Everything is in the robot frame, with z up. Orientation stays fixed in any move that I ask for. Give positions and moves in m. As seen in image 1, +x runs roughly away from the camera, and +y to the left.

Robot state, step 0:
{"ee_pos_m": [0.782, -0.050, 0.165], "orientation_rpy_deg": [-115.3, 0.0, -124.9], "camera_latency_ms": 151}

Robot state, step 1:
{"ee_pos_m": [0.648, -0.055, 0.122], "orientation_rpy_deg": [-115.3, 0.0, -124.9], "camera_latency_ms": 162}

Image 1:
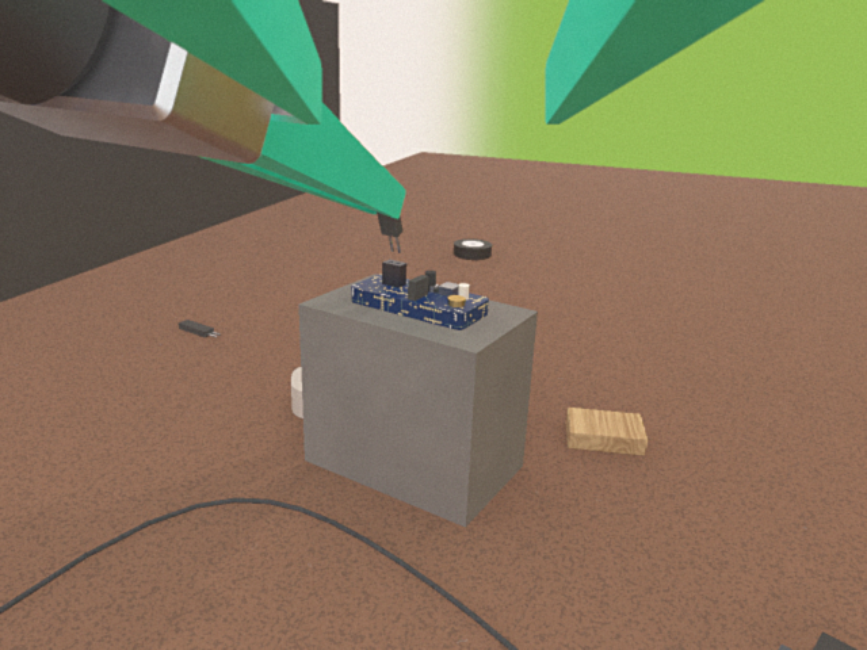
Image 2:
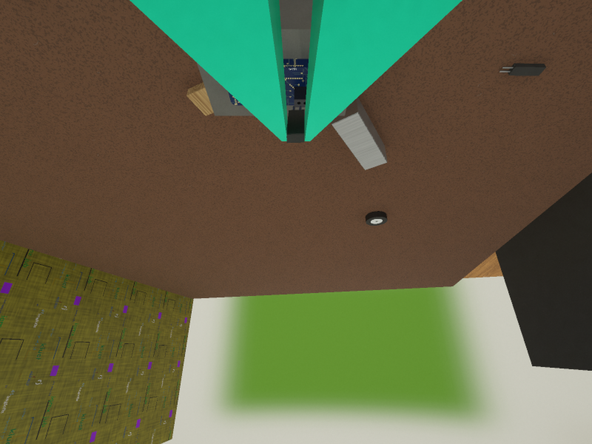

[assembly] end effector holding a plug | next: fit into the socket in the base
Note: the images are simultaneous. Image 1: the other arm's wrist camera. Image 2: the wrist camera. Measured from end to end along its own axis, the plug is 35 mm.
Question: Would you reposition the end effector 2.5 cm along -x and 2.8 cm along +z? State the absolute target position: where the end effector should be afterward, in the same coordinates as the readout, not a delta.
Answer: [0.623, -0.055, 0.150]
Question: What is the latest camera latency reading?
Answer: 162 ms
